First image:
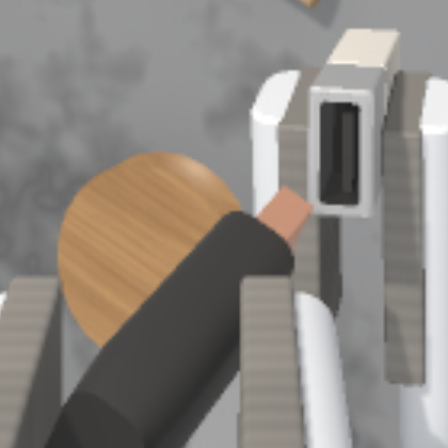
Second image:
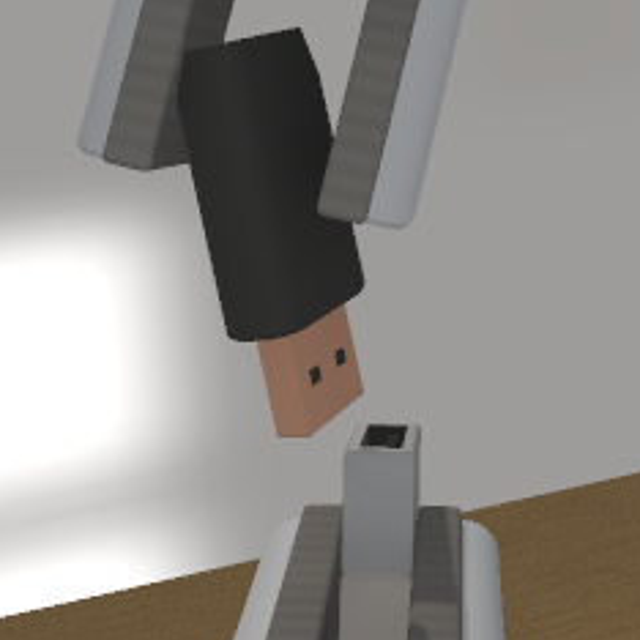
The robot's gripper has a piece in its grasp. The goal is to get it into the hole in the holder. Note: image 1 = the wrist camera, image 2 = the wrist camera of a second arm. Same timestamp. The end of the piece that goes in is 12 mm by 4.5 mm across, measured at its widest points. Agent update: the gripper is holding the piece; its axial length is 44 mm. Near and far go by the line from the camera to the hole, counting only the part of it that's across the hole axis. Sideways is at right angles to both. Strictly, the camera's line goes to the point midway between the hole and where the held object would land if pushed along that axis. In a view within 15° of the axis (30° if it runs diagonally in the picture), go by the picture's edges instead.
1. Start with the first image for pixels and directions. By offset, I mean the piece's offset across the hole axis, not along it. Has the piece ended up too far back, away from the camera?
Yes
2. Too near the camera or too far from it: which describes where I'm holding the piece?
Too far from it.
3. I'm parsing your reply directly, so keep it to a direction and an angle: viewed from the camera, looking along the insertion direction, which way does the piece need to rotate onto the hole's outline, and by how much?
counterclockwise 27°
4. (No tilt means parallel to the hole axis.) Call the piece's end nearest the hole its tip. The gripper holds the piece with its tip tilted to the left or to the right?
The tip is tilted to the right.
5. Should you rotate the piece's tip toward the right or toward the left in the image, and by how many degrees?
Toward the left, 8°
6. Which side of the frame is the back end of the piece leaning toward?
Left
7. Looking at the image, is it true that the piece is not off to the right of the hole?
Yes
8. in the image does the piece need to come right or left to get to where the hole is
right
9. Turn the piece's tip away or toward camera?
away
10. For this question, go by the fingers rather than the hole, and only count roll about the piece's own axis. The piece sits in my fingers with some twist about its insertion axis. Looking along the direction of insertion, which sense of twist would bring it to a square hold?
Counterclockwise
